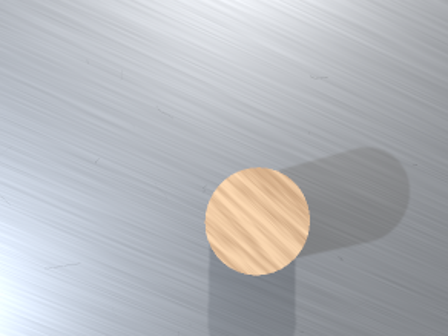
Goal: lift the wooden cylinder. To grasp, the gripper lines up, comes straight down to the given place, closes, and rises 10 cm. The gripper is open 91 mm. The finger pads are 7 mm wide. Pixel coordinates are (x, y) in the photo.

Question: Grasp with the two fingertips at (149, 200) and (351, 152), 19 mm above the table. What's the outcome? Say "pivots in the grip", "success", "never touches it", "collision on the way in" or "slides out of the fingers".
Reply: slides out of the fingers
